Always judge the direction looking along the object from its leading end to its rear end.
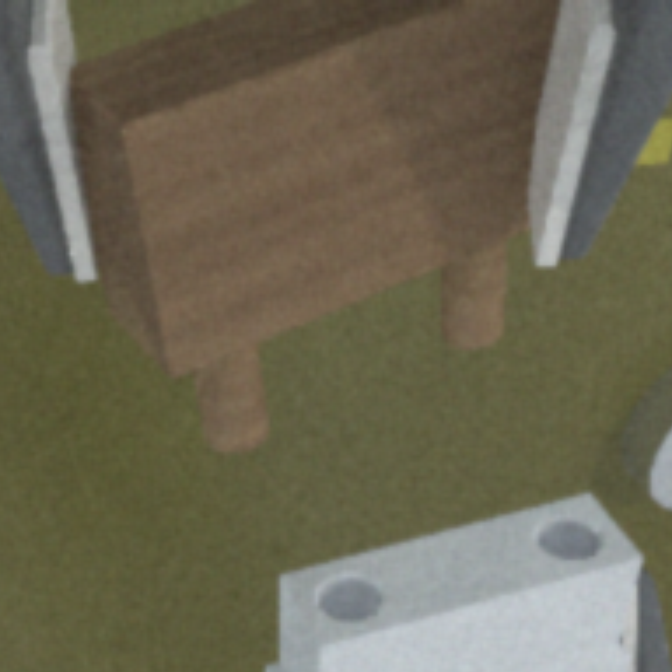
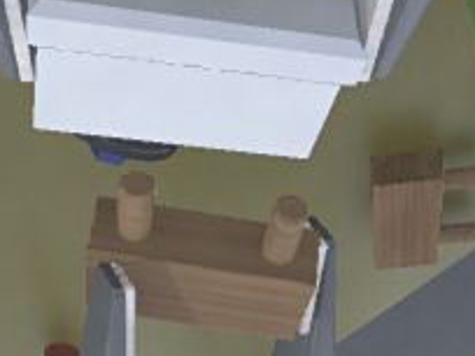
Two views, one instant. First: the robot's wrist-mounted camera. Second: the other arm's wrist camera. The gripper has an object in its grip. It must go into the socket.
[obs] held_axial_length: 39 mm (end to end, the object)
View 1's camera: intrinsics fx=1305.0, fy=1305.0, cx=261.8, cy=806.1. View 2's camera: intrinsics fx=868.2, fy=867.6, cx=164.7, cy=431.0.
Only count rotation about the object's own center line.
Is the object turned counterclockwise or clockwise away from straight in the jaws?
clockwise
